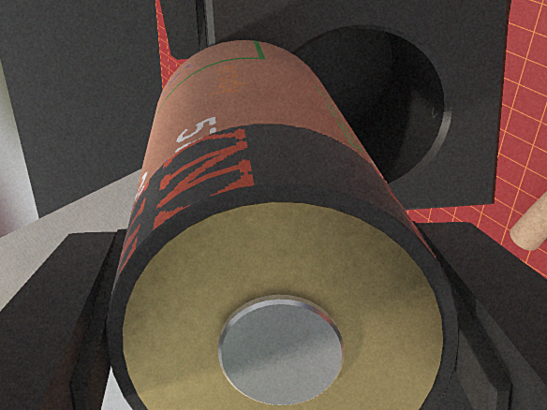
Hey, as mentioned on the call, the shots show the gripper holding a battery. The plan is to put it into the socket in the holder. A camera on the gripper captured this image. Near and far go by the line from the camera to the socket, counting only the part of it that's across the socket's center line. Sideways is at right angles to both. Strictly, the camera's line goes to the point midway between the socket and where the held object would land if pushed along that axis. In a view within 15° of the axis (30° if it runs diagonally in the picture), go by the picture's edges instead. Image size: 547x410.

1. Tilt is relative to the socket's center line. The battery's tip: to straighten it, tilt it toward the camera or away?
Toward, by 4°.
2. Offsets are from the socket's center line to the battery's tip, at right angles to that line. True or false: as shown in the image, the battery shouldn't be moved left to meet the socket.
True
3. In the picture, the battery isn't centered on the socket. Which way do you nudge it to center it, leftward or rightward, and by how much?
Rightward, 19.8 mm
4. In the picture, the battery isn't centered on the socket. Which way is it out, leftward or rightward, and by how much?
Leftward, 19.8 mm
